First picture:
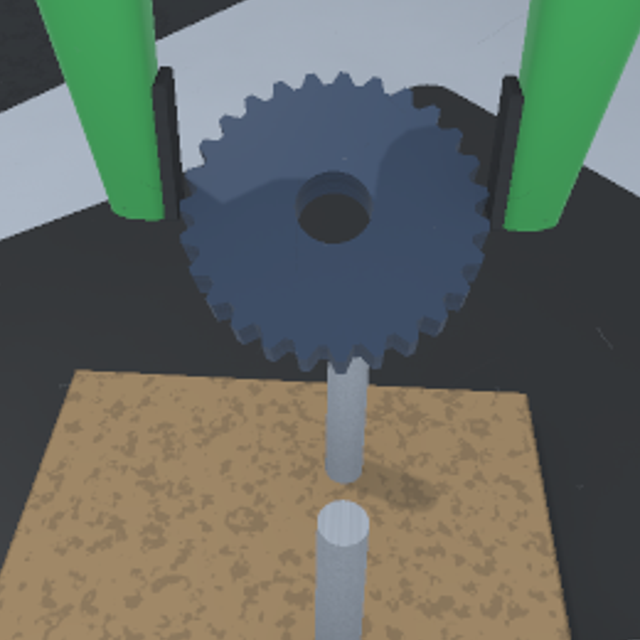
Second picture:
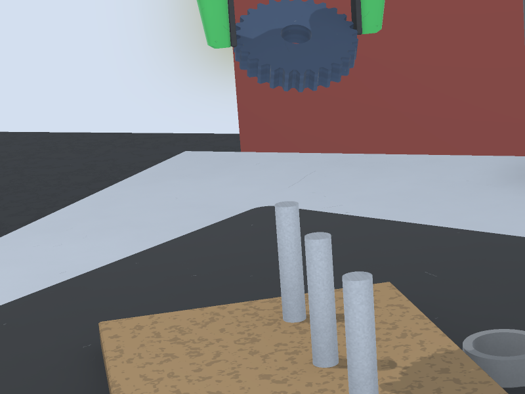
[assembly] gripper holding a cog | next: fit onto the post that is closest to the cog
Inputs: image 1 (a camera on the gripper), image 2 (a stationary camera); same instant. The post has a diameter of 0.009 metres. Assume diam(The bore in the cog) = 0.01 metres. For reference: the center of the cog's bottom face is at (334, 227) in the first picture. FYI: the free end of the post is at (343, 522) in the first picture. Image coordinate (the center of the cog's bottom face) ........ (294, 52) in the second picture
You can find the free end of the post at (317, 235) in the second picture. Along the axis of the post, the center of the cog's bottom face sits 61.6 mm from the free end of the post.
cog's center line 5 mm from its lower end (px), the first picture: (333, 213)
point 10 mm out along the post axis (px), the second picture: (315, 207)
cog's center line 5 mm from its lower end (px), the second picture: (295, 40)
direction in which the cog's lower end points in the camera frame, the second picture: [-0.04, 0.70, 0.71]
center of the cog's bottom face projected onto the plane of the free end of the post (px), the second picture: (307, 235)
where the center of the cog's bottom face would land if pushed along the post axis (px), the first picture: (325, 509)

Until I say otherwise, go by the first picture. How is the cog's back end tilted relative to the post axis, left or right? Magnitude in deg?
left, 0.7°

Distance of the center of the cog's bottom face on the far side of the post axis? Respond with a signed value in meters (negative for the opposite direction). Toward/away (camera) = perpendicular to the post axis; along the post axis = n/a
+0.002

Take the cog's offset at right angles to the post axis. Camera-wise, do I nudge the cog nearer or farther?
nearer

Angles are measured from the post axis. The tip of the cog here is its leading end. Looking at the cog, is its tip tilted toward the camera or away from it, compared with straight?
away

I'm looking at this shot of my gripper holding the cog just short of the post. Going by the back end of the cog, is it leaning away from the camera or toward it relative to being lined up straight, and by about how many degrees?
Toward the camera, 32.2°
